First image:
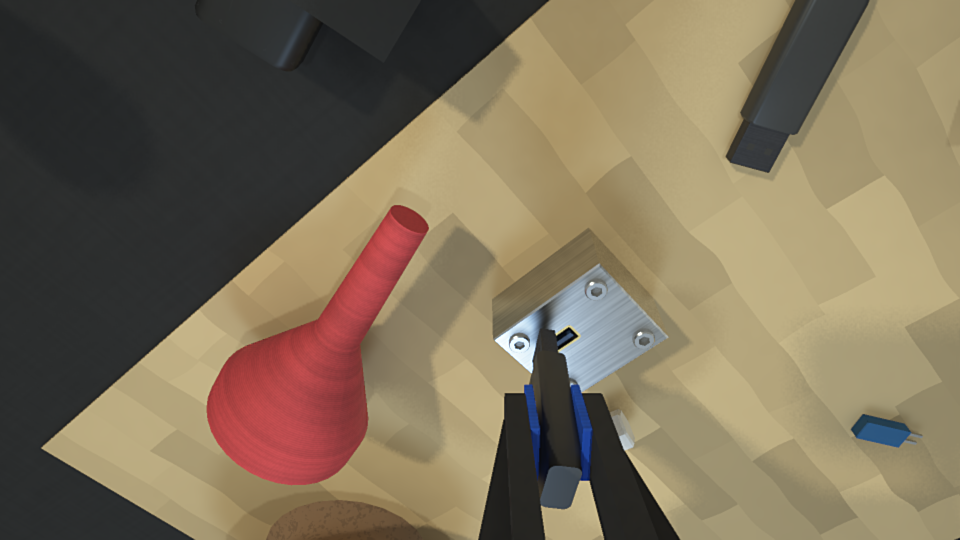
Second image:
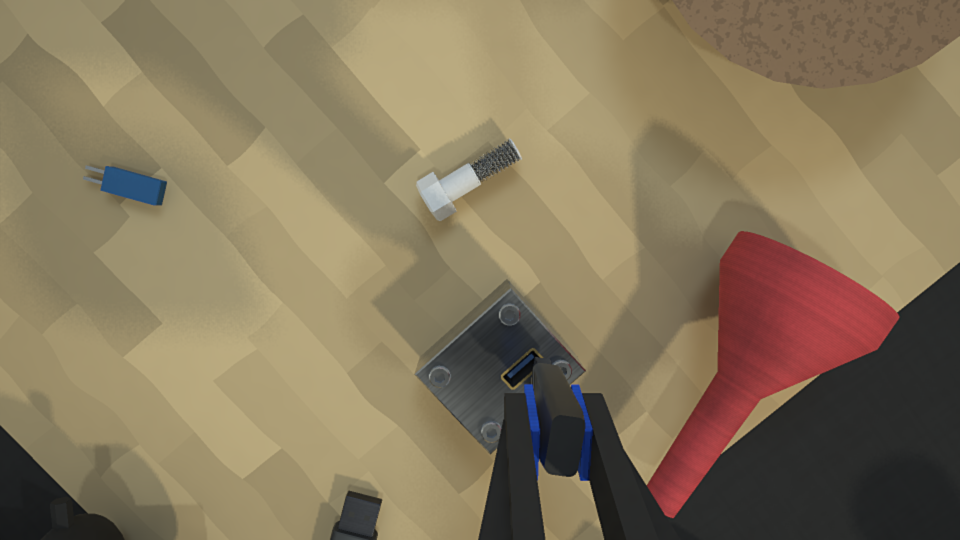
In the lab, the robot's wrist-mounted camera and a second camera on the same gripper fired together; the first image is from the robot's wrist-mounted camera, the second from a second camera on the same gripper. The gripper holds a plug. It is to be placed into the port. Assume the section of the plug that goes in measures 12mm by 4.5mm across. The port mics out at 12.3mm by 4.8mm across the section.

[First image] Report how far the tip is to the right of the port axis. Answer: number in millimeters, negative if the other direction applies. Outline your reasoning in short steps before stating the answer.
Tip at (543, 345), port at (557, 342)
Gap along the axis ≈ 3.4 mm
Pushed straight in, it lands at (542, 338)
Its miss has a component of 14.3 px to the left
Scale that way ≈ 3.41 px/mm
Offset = 14.3 / 3.41 = 4.2 mm
Final answer: -4.2

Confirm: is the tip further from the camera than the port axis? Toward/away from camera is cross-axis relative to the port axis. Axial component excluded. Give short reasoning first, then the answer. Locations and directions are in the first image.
The first image: tip at (543, 345), port at (557, 342)
The second image: tip at (539, 377), port at (522, 368)
Let g be the gap along the axis, d the offset away from the first image's camera, and s the offset to the right in the first image
s ≈ -4.2 mm
In the first image it looks 0.2 mm out along the axis: 0.62 g + 0.79 d + 0.01 s = 0.2
In the second image it looks 3.6 mm out along the axis: 0.27 g - 0.96 d - 0.11 s = 3.6
Solving: g = 3.4 mm, d = -2.3 mm
Final answer: No

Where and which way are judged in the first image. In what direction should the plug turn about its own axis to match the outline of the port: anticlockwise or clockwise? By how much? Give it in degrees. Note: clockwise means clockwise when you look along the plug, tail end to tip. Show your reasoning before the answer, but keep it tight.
Across its tip, its midline runs from (535, 344) to (551, 346)
Matched to the port, that would run from (538, 340) to (548, 349)
So it's rolled about 39° anticlockwise
Final answer: Clockwise, 39°

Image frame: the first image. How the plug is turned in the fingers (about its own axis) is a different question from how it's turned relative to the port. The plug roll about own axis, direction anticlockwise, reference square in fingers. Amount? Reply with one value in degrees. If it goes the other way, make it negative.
-9
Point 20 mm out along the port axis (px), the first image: (564, 388)
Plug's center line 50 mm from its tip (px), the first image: (559, 481)
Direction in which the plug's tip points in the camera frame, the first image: [0.01, -0.51, 0.86]
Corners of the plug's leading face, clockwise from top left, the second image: (534, 356), (549, 358), (543, 397), (528, 395)
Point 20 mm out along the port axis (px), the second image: (528, 388)
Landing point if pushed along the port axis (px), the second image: (538, 374)
